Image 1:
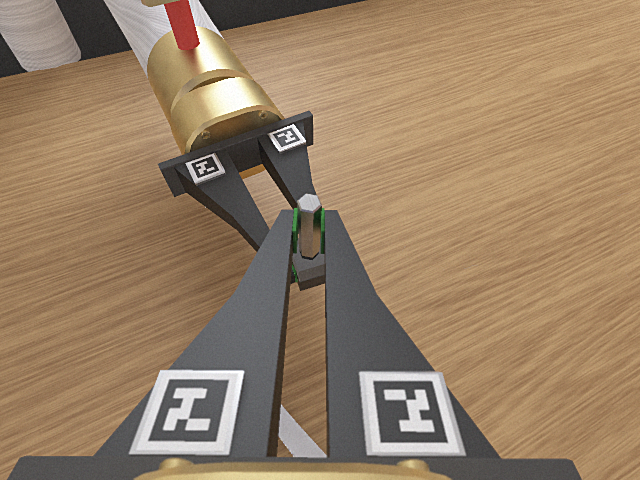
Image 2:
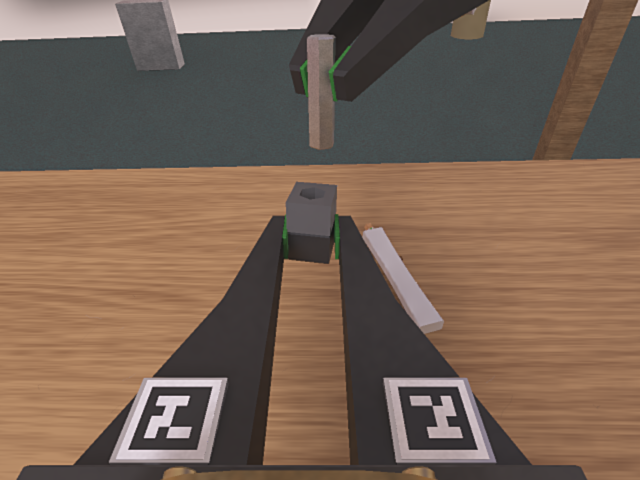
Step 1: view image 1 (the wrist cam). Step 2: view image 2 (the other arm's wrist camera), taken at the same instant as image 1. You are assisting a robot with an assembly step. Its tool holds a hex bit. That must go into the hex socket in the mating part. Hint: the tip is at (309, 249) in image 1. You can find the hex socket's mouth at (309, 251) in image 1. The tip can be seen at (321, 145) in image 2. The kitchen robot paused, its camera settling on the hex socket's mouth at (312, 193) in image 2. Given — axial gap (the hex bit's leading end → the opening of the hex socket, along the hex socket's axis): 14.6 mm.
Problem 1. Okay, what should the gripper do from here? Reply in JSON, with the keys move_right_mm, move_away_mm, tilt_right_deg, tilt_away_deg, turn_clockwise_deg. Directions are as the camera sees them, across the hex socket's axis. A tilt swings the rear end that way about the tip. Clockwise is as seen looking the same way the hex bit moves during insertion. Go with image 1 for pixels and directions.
{"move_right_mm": 0.0, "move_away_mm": 6.7, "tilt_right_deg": -1, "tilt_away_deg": -1, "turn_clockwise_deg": -1}
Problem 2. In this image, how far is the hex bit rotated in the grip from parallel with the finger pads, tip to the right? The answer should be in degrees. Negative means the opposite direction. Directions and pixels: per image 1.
-1.0
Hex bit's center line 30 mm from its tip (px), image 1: (309, 206)
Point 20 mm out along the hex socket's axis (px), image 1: (308, 228)
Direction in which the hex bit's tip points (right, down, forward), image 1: [-0.03, 0.51, 0.86]
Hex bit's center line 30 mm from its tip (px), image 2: (321, 45)
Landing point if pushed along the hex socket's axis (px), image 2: (321, 185)
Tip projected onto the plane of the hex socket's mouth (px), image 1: (309, 264)
